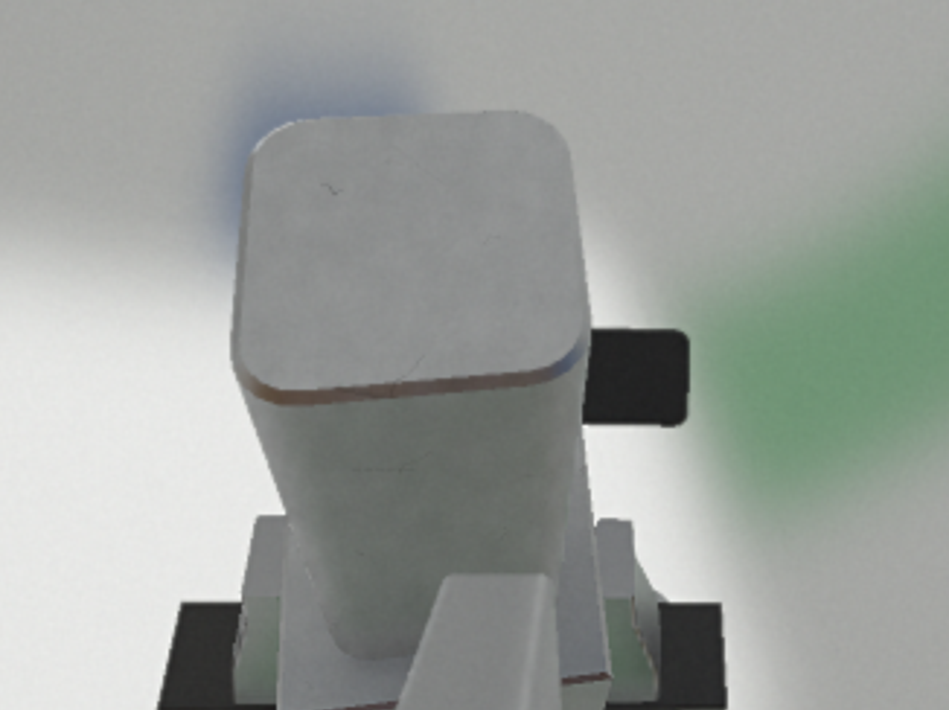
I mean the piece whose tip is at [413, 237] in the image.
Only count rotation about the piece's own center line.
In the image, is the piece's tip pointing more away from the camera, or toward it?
Toward
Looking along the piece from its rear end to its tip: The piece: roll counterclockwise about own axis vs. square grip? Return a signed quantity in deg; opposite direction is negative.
-7
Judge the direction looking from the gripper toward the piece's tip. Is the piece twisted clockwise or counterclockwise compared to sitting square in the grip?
Clockwise
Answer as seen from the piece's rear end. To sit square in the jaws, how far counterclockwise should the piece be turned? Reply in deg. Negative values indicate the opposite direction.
7
